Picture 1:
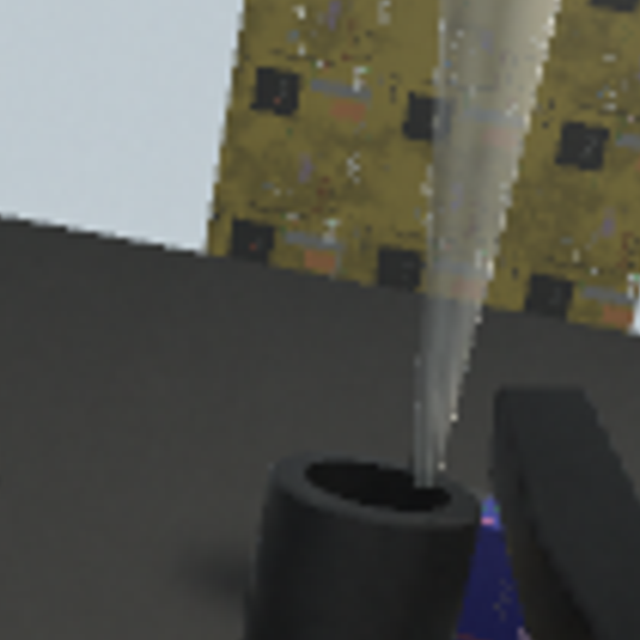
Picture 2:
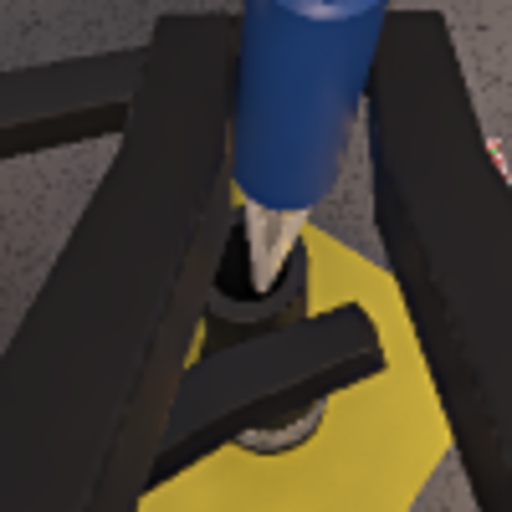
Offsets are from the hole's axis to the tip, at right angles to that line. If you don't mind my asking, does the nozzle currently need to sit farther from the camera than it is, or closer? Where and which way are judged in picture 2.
farther
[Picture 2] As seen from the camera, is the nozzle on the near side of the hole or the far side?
near
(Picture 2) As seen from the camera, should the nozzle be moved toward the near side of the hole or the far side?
far
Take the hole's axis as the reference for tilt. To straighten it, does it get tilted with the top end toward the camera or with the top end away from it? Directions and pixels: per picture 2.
Top toward
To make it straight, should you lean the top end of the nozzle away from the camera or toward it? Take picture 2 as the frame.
toward
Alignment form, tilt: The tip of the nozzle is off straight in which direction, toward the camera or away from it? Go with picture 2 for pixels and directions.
The tip is off straight by 2° toward the camera.
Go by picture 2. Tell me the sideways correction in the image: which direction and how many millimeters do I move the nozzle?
Left, 1.8 mm
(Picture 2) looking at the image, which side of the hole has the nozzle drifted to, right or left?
right
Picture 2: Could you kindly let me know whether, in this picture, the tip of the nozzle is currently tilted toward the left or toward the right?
The tip is tilted toward the left.
